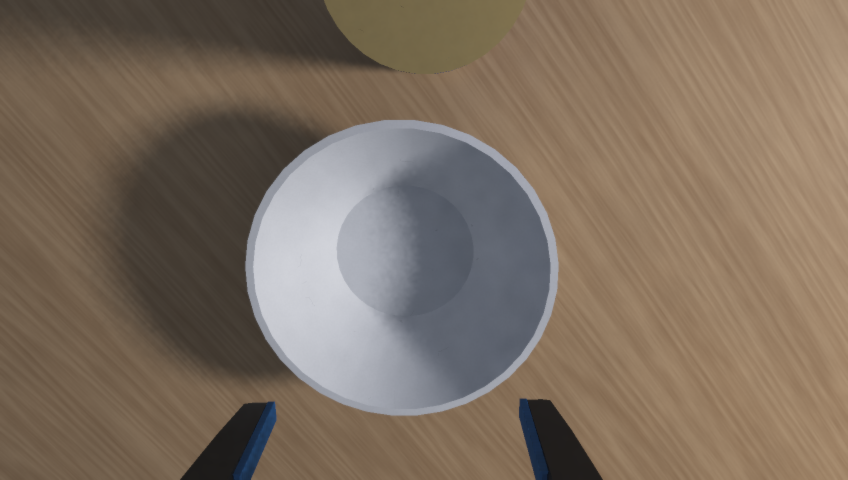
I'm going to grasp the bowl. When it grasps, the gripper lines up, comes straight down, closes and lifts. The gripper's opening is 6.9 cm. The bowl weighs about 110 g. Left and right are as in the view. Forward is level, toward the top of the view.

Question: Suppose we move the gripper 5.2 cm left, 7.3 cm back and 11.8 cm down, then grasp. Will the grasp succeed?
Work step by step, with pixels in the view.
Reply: Open fingertips: [240, 408] and [375, 406]
Their height above the table: 2.4 cm
Way in: clear.
Between the pads: nothing. They close 0.5 cm to the side of it.
Answer: No.
